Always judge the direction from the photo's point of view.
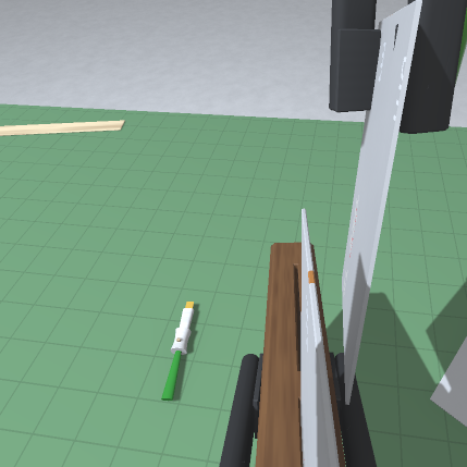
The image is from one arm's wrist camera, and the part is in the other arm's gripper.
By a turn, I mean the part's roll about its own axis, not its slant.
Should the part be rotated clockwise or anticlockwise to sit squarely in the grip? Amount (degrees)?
26.8° anticlockwise
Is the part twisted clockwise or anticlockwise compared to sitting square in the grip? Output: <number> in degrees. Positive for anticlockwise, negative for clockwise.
-26.8
